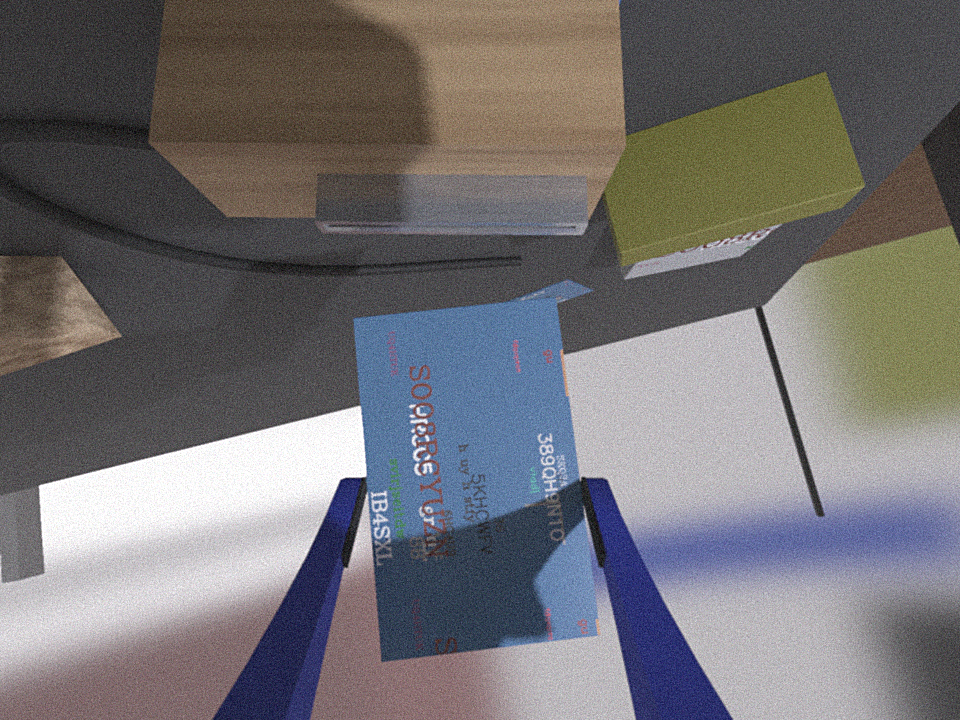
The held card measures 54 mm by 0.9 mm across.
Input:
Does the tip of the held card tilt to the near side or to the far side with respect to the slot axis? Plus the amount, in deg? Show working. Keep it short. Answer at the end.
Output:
If it were straight, the held card would be seen about 75° from end-on
It's seen about 77° from end-on
Its back end leans 77 - 75 = 2° to the far side, so its tip points to the near side
Answer: 2° to the near side
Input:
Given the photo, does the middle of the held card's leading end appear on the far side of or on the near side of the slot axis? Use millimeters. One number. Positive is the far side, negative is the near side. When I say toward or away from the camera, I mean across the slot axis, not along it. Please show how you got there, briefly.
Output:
Tip at (455, 307), slot at (452, 228)
Gap along the axis ≈ 11.2 mm
Pushed straight in, it lands at (455, 267)
Its miss has a component of 38.2 px to the far side
Scale that way ≈ 1.53 px/mm
Offset = 38.2 / 1.53 = 25.0 mm
Answer: 25.0
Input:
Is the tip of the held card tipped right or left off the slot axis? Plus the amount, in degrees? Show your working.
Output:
Tip at (455, 307)
50 mm back along its center line: (475, 498)
If it were straight, that would be at (453, 501)
The difference has a component of 22.5 px right
At about 3.97 px/mm, that's 22.5 / 3.97 = 5.7 mm
Its back end leans asin(5.7 / 50) = 7° that way, so its tip points left
Answer: 7° left
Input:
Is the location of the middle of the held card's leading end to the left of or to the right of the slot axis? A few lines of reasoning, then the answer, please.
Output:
Tip at (455, 307), slot at (452, 228)
Gap along the axis ≈ 11.2 mm
Pushed straight in, it lands at (455, 267)
Its miss has a component of 3.5 px right
Scale that way ≈ 4.06 px/mm
Offset = 3.5 / 4.06 = 0.9 mm
Answer: Right
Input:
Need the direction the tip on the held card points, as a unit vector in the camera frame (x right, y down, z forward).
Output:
[-0.11, -0.99, 0.13]
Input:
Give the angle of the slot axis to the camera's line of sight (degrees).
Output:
66
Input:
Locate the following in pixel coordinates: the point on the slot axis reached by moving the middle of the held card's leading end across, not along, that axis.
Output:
(451, 276)
